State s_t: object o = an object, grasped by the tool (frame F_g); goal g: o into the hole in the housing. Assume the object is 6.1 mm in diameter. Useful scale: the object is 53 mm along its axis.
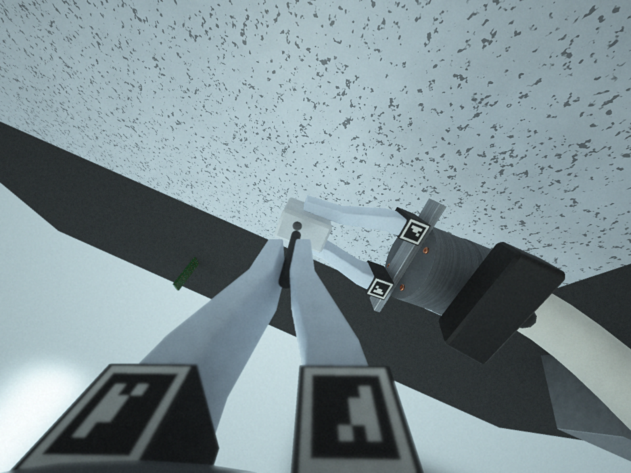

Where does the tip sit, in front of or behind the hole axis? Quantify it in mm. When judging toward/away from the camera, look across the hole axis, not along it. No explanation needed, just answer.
3.0 mm behind

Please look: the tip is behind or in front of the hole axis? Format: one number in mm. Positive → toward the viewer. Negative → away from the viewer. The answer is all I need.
-3.0

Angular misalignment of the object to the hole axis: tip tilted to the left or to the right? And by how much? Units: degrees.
0.2° left
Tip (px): [296, 235]
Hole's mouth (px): [297, 226]
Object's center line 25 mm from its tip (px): [292, 252]
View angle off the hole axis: 20.1°
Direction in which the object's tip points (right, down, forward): [0.01, -0.37, 0.93]
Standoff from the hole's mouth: 8.3 mm
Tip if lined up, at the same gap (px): [296, 230]
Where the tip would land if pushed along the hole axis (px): [297, 230]
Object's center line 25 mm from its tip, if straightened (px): [292, 252]
